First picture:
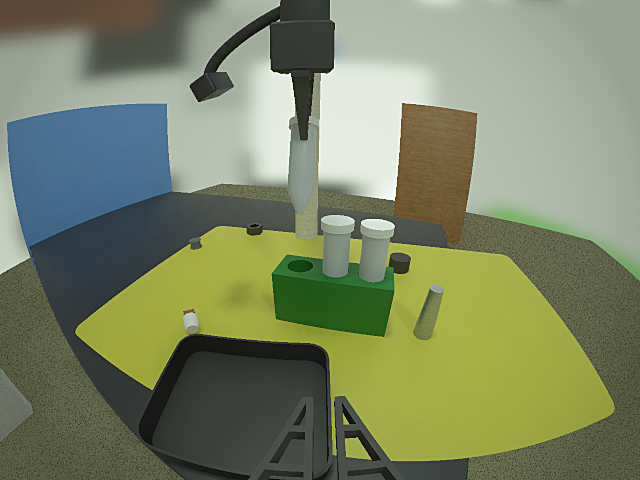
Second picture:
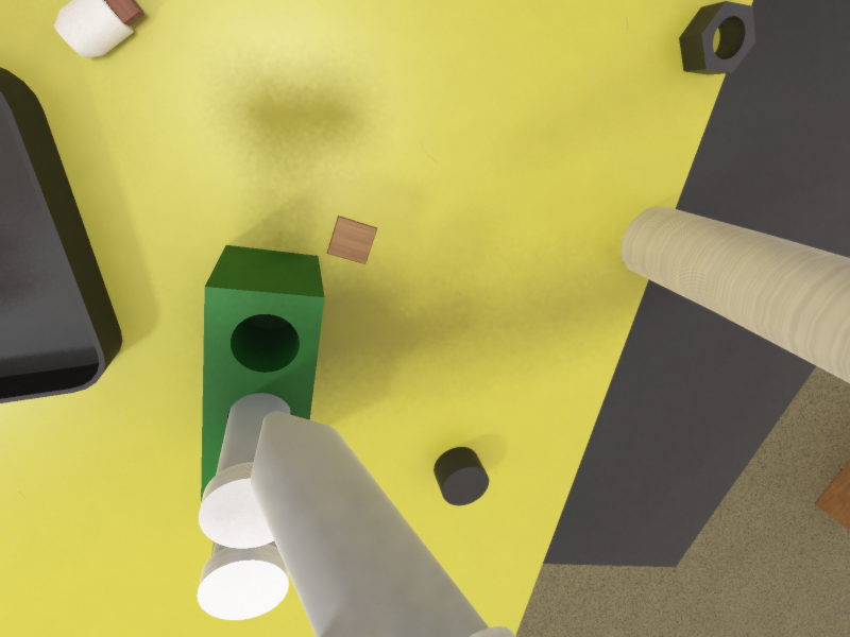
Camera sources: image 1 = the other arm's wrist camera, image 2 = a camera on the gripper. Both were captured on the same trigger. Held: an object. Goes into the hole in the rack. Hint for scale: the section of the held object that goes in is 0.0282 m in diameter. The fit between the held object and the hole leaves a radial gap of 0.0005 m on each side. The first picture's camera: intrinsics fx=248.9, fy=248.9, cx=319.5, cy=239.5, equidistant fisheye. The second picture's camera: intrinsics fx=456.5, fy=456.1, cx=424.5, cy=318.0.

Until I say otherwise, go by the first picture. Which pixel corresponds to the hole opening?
(300, 265)
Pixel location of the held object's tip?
(299, 214)
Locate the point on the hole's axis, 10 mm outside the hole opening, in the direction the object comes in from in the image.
(300, 257)
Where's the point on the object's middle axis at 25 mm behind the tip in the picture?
(300, 190)
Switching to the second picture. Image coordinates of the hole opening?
(265, 344)
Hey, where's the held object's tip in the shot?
(273, 420)
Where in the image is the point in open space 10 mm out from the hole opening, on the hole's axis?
(264, 354)
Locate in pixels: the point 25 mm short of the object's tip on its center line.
(300, 464)
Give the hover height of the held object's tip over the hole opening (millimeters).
59
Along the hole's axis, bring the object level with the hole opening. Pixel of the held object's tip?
(279, 341)
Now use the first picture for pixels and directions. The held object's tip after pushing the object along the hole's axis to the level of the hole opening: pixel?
(300, 263)
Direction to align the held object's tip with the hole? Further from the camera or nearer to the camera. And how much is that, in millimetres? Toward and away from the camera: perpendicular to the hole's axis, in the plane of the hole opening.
6 mm nearer
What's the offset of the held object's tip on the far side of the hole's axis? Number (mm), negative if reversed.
+6
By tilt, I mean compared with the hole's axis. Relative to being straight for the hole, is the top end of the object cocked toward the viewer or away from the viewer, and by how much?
Away from the viewer, 19°
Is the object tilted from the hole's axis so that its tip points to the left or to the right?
Left
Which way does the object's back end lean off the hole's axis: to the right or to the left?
Right
